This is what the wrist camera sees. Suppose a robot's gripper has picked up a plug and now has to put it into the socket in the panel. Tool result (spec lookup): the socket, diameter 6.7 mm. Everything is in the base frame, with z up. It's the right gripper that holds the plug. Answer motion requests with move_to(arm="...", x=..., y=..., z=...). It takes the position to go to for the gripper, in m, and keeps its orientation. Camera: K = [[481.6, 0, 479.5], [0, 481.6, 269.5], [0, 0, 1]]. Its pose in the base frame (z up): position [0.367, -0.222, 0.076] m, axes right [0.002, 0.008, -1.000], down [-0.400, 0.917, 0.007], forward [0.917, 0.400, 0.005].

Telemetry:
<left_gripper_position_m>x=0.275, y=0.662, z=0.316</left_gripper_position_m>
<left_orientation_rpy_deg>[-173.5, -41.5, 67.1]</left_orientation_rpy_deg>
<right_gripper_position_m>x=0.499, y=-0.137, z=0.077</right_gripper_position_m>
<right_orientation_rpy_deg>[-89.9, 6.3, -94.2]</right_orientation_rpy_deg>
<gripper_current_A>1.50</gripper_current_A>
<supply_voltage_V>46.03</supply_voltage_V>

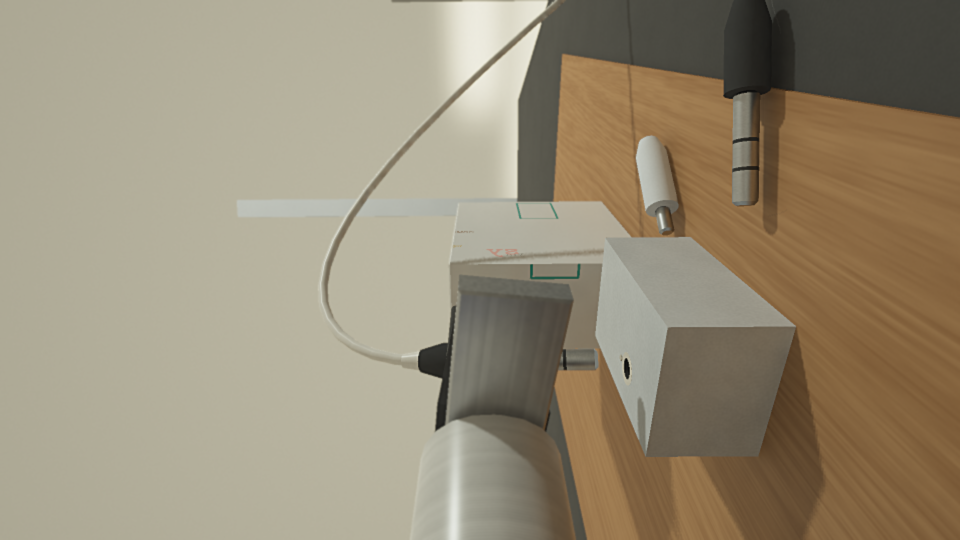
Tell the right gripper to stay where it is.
move_to(arm="right", x=0.499, y=-0.137, z=0.077)

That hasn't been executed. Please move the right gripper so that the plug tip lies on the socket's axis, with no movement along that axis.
move_to(arm="right", x=0.506, y=-0.128, z=0.077)

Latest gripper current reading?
1.50 A
